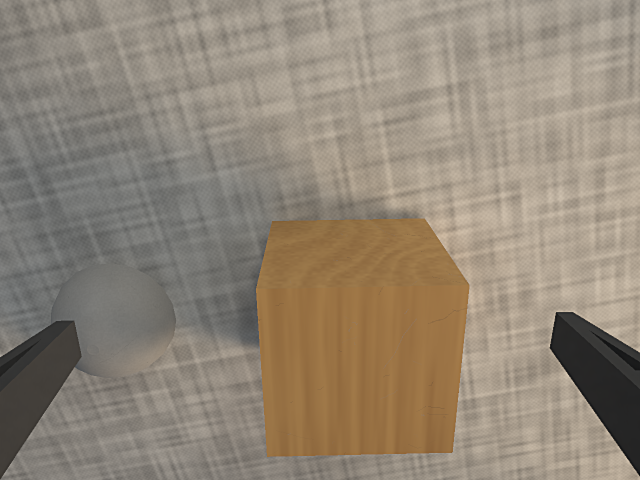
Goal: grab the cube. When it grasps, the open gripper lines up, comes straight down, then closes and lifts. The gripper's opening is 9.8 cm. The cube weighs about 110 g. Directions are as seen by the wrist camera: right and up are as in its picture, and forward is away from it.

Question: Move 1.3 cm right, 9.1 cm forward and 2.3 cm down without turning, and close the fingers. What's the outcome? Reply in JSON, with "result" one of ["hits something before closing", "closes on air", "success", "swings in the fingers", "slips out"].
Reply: {"result": "success"}

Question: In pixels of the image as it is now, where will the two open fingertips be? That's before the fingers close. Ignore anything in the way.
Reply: (223, 351) and (476, 346)
